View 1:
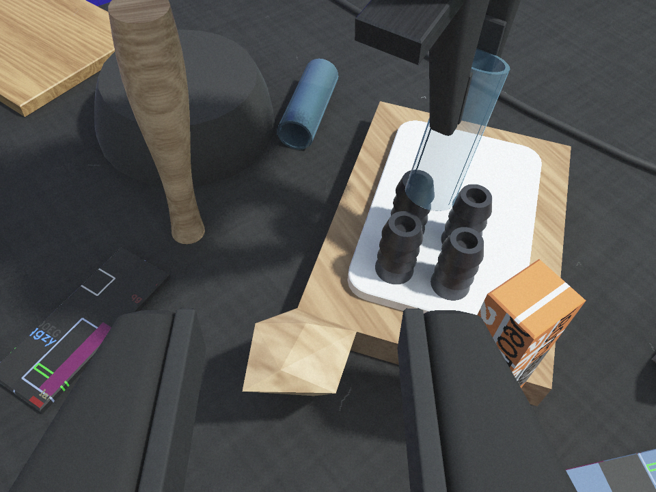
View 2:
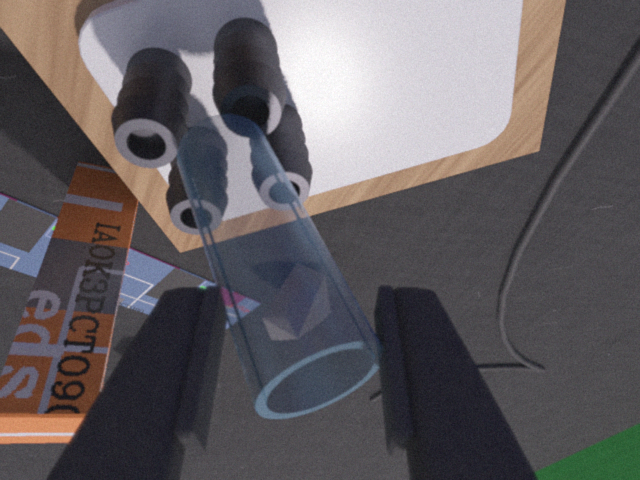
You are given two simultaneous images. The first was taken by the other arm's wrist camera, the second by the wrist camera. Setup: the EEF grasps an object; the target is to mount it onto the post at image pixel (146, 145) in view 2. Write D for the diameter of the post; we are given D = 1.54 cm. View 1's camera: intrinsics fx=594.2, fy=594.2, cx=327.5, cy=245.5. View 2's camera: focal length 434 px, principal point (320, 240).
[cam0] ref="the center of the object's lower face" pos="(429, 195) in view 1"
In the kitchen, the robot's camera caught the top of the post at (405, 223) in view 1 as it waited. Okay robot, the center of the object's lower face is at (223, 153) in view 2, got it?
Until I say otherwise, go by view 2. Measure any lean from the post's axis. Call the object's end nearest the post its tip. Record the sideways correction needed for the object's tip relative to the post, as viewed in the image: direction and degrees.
Right, 14°
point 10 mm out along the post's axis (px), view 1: (409, 205)
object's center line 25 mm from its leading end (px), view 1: (451, 137)
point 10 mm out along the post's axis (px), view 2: (140, 176)
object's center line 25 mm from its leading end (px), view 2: (259, 237)
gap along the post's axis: 0.0024 m
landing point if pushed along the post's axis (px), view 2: (223, 147)
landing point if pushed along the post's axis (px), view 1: (428, 200)

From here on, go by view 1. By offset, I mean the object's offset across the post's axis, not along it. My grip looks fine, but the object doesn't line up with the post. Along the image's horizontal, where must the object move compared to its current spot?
To the left of it.

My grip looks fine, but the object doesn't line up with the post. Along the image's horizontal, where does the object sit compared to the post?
To the right of it.

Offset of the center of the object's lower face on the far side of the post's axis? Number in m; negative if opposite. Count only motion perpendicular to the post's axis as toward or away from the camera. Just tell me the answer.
+0.0141
